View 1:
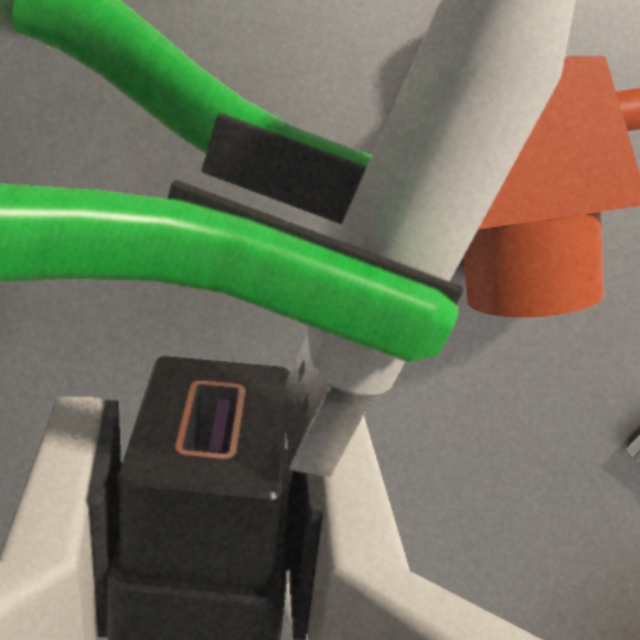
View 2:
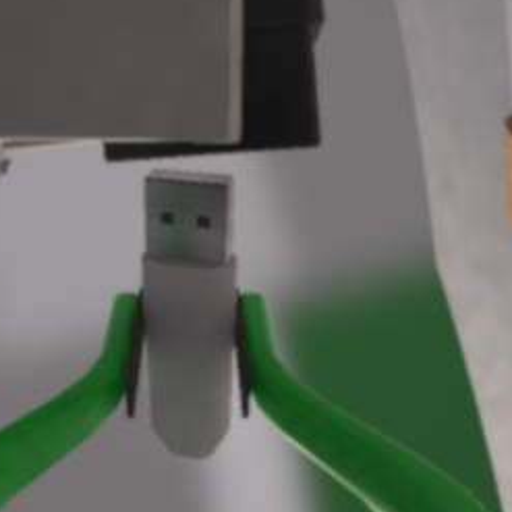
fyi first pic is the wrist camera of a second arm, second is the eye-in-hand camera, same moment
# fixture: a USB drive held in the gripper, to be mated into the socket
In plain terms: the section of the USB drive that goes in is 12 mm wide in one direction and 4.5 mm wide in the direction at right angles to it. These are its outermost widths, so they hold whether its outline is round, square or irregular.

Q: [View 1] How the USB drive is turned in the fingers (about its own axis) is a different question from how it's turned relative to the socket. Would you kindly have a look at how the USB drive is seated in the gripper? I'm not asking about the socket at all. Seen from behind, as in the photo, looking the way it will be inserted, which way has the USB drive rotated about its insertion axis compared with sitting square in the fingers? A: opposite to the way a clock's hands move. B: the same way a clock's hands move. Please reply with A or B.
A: A
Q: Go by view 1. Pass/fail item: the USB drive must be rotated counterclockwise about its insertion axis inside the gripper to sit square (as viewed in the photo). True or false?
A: False
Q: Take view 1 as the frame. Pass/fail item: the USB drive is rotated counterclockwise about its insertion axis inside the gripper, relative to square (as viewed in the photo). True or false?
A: True
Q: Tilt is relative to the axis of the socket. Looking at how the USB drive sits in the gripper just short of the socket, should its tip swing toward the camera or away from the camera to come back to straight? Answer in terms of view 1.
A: Its tip should swing 7° toward the camera.
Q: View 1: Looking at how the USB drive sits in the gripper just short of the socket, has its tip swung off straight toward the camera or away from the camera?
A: Its tip has swung 7° away from the camera.
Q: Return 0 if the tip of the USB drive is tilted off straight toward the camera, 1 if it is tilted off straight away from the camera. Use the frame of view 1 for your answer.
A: 1
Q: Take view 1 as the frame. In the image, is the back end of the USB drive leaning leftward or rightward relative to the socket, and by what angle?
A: Rightward, 15°
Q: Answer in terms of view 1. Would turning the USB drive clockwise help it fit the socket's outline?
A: Yes.
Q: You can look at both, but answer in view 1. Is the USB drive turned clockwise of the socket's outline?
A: No.
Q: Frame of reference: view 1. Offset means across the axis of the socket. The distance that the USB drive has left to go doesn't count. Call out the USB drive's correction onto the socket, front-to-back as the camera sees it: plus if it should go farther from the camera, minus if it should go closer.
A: +5.5 mm
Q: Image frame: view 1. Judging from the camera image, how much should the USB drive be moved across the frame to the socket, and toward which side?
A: 10.1 mm toward the left
